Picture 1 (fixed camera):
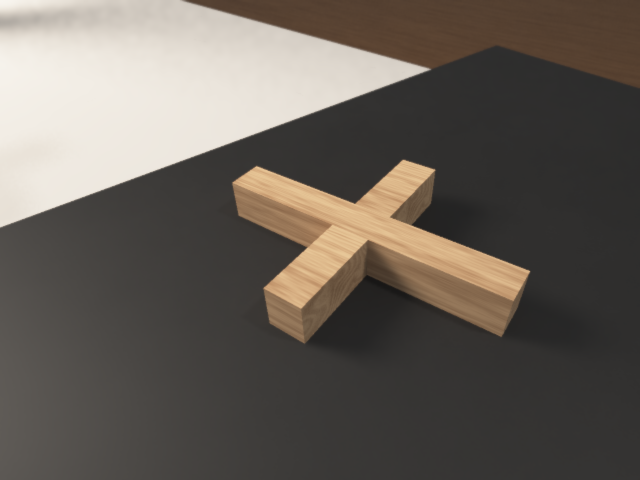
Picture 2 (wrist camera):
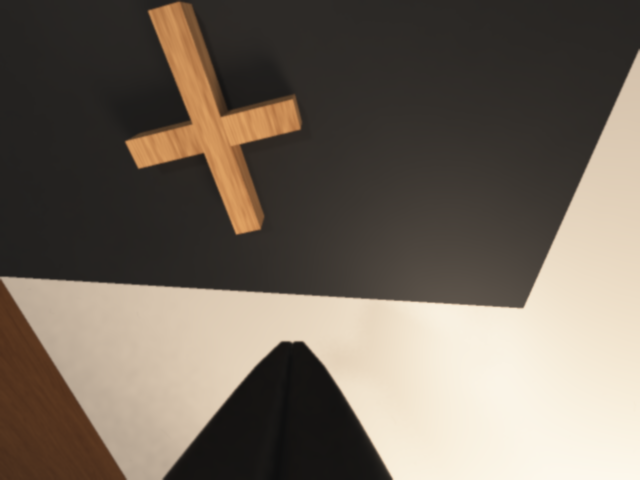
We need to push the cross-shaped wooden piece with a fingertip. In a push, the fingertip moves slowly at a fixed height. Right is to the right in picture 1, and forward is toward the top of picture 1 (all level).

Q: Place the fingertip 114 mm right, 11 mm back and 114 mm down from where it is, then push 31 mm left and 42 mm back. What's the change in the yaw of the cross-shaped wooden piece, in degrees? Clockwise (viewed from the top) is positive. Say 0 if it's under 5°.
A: 38
